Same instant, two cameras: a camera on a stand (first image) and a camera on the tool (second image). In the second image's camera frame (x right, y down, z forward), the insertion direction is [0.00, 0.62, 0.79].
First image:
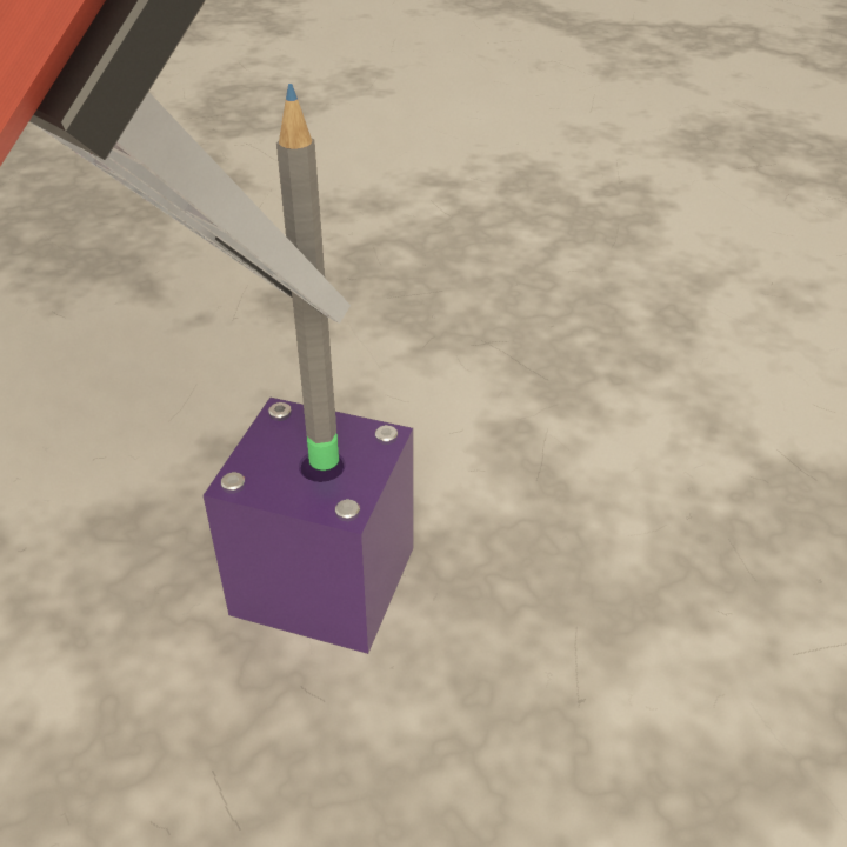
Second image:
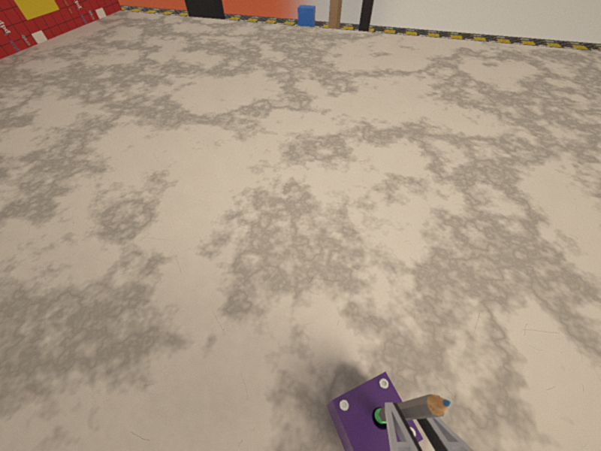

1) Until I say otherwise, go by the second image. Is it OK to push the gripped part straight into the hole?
Yes. It's lined up and straight, so slide it straight in.
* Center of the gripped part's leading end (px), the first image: (324, 462)
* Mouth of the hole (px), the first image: (322, 465)
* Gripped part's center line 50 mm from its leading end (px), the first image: (309, 294)
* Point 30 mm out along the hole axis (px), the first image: (313, 370)
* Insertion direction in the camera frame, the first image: [-0.01, 0.75, 0.66]
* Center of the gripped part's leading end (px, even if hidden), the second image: (380, 416)
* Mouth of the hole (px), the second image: (381, 418)
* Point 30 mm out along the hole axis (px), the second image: (394, 415)
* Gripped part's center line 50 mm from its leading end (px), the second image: (406, 410)
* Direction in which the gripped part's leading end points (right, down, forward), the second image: [0.00, 0.62, 0.79]
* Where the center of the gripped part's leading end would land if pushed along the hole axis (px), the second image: (380, 416)
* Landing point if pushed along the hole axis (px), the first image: (324, 462)
